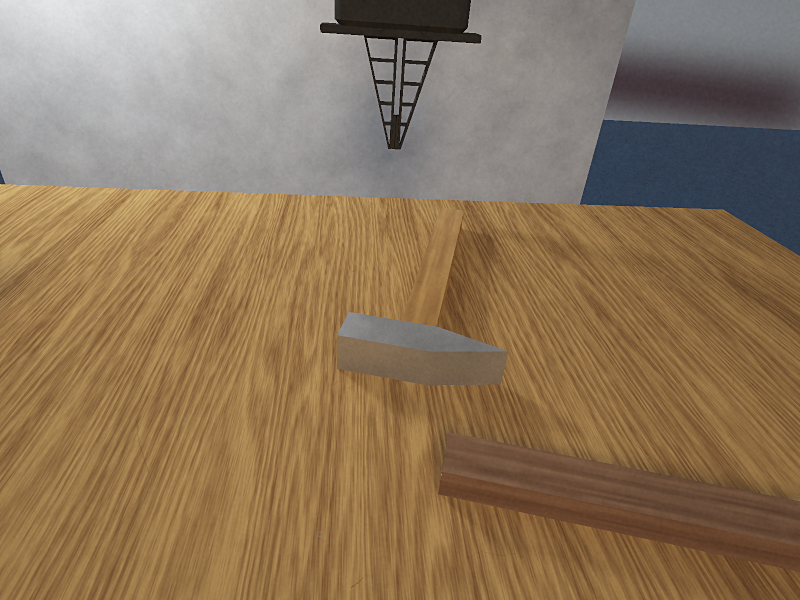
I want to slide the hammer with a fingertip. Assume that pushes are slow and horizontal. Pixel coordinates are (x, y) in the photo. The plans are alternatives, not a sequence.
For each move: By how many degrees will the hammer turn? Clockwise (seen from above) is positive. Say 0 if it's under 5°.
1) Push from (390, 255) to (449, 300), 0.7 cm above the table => 26
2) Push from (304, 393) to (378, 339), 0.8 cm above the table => 18
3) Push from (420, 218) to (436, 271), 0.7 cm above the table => 11
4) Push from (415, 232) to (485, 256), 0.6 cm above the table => 21
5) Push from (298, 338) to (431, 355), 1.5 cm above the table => -33
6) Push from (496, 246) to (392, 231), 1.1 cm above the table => -23
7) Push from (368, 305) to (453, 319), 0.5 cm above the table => 37
